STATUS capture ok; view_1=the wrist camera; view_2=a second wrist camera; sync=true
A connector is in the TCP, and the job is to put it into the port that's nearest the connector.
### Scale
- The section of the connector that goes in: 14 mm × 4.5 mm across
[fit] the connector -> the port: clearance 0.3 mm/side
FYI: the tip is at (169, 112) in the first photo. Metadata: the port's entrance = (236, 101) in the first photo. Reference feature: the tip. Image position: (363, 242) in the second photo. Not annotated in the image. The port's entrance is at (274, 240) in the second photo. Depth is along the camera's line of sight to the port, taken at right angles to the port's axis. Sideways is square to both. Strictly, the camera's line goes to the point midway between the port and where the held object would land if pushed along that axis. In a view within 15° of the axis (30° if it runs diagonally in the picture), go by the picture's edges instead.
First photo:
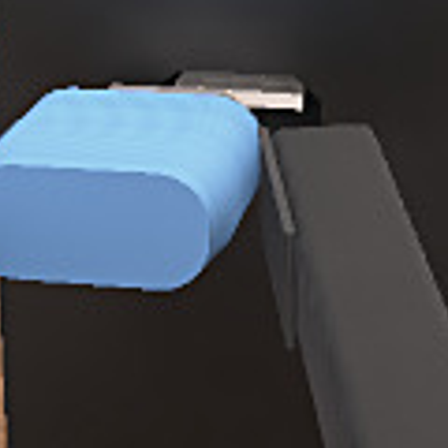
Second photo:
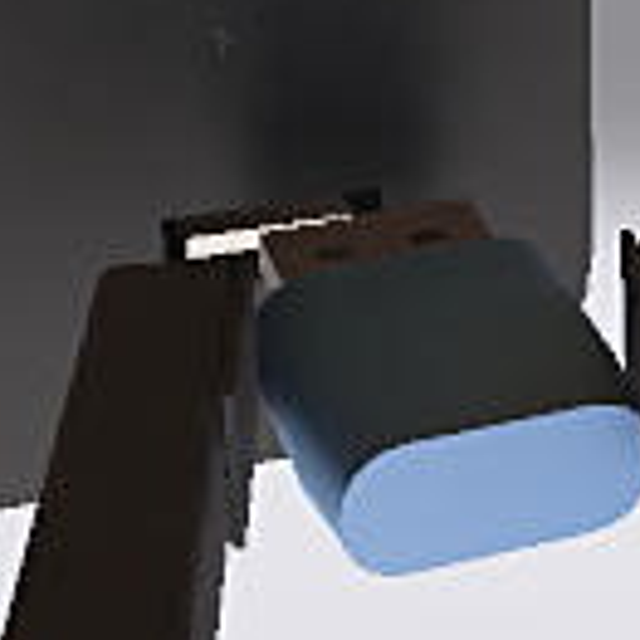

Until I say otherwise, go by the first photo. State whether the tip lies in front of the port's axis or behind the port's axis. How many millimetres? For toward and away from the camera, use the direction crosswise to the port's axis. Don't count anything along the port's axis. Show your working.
The first photo: tip at (169, 112), port at (236, 101)
The second photo: tip at (363, 242), port at (274, 240)
Let g be the gap along the axis, d the offset away from the first photo's camera, and s the offset to the right in the first photo
s ≈ -4.8 mm
In the first photo it looks 3.0 mm out along the axis: 0.43 g + 0.9 d + 0.03 s = 3.0
In the second photo it looks 3.0 mm out along the axis: 0.44 g - 0.6 d - 0.67 s = 3.0
Solving: g = 2.6 mm, d = 2.3 mm
Answer: behind, 2.3 mm
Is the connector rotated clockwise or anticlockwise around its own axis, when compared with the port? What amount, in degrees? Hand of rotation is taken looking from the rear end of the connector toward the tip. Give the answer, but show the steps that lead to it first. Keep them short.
Across its tip, its midline runs from (90, 108) to (250, 116)
Matched to the port, that would run from (90, 106) to (250, 118)
So it's rolled about 1° anticlockwise
Answer: anticlockwise, 1 degree
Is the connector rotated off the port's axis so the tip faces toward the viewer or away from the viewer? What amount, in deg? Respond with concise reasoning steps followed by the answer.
If it were straight, the connector would be seen about 27° from end-on
It's seen about 21° from end-on
Its rear end leans 27 - 21 = 6° toward the viewer, so its tip points away from the viewer
Answer: away, 6 degrees
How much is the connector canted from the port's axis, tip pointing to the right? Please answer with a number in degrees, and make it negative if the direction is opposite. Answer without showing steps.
+4
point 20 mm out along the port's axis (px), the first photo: (192, 208)
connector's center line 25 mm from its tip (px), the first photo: (92, 214)
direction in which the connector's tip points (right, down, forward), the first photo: [0.22, -0.11, 0.97]
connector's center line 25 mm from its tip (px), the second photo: (486, 465)
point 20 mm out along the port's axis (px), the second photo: (350, 375)
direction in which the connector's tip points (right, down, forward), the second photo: [-0.33, -0.31, 0.89]
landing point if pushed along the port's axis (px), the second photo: (353, 227)
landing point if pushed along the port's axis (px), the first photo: (176, 99)
